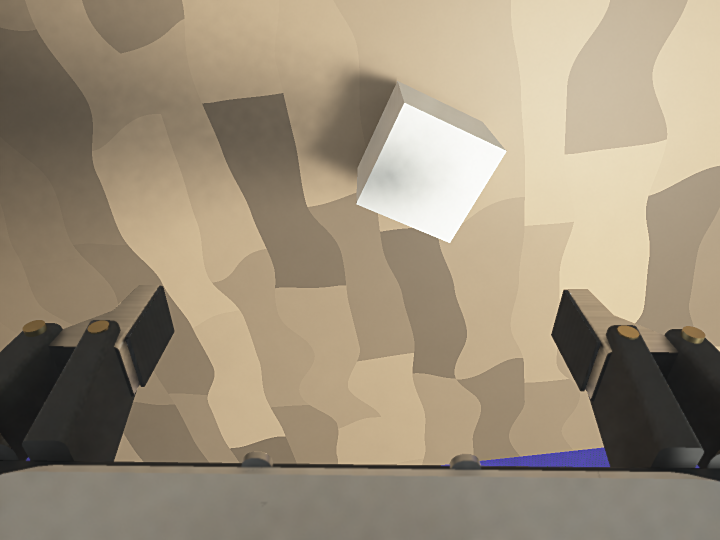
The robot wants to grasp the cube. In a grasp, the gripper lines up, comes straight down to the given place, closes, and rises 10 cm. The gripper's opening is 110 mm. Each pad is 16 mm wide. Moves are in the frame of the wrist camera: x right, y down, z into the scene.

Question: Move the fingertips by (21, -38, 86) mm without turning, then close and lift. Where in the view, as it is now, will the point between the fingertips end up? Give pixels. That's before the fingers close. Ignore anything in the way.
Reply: (406, 214)

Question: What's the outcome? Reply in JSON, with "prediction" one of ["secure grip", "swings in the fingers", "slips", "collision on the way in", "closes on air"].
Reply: {"prediction": "slips"}

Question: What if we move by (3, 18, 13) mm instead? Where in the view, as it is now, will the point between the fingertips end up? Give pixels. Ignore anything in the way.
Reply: (371, 363)

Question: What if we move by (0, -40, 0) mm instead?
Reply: (362, 168)

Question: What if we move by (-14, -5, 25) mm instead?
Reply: (320, 291)

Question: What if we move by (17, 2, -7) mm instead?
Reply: (424, 320)

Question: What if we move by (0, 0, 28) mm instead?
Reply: (362, 303)

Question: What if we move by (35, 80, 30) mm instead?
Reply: (463, 533)

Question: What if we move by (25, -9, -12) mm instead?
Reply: (457, 279)
